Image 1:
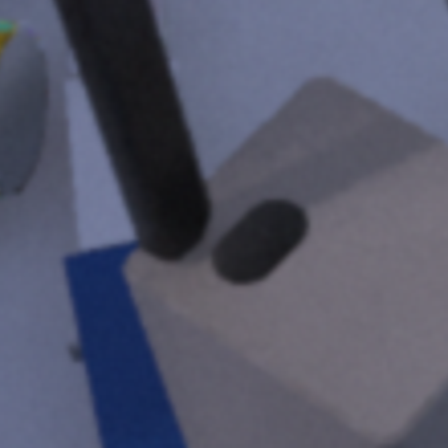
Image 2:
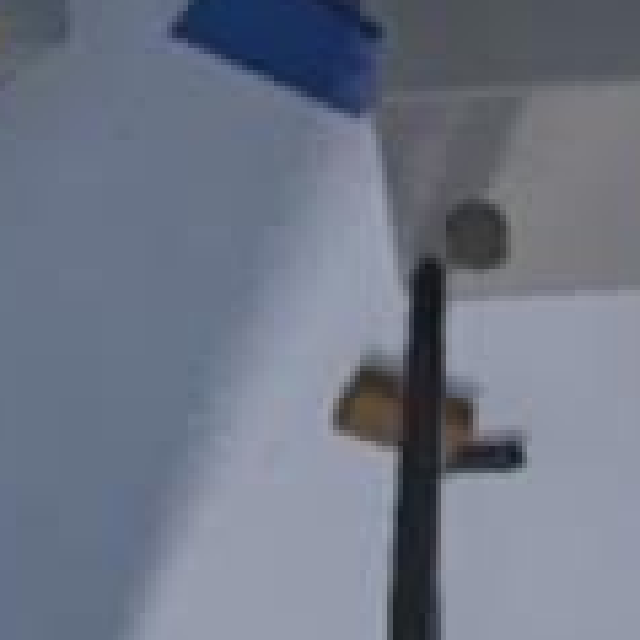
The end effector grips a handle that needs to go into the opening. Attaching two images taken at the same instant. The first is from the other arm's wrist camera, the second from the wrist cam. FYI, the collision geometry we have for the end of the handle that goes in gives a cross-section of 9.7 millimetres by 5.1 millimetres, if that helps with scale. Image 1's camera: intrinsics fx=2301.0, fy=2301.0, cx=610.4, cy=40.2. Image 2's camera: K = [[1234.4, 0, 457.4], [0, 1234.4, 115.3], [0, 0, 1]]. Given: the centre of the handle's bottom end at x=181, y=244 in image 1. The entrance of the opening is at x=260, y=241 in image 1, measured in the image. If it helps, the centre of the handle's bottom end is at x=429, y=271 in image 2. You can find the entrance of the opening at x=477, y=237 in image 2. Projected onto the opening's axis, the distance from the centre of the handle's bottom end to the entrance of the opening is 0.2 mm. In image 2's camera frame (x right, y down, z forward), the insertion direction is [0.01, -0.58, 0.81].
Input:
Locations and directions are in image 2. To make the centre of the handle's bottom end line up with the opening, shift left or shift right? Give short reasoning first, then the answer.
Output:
Leading end at x=429, y=271, opening at x=477, y=237
Gap along the axis ≈ 0.2 mm
Pushed straight in, it lands at x=429, y=270
Its miss has a component of 47.5 px left
Scale that way ≈ 7.39 px/mm
Offset = 47.5 / 7.39 = 6.4 mm
=> Right

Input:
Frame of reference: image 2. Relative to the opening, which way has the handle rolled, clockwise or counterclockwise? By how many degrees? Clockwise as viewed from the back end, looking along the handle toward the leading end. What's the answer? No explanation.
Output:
5° clockwise

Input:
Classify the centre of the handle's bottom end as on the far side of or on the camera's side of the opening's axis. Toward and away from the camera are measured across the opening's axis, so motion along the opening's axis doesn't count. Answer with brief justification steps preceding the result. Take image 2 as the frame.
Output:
Image 2: leading end at x=429, y=271, opening at x=477, y=237
Image 1: leading end at x=181, y=244, opening at x=260, y=241
Let g be the gap along the axis, d the offset away from image 2's camera, and s the offset to the right in image 2
s ≈ -6.4 mm
In image 2 it looks 4.7 mm out along the axis: 0.66 g + 0.75 d + 0.02 s = 4.7
In image 1 it looks 2.1 mm out along the axis: 0.59 g - 0.4 d - 0.7 s = 2.1
Solving: g = 0.2 mm, d = 6.3 mm
=> Far side

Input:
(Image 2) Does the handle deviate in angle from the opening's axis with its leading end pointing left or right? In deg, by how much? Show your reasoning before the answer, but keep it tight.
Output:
Leading end at x=429, y=271
50 mm back along its center line: x=413, y=601
If it were straight, that would be at x=416, y=602
The difference has a component of 3.6 px left
At about 9.63 px/mm, that's 3.6 / 9.63 = 0.4 mm
Its back end leans asin(0.4 / 50) = 0° that way
=> 0°
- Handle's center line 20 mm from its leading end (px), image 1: x=147, y=138
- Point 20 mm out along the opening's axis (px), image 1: x=231, y=135
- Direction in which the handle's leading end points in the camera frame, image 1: [0.04, 0.64, 0.77]
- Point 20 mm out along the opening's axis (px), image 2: x=478, y=347
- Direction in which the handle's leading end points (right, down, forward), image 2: [0.02, -0.58, 0.81]
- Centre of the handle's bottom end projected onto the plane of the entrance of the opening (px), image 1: x=182, y=245

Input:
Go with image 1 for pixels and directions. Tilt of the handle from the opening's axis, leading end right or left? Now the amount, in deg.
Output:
0°
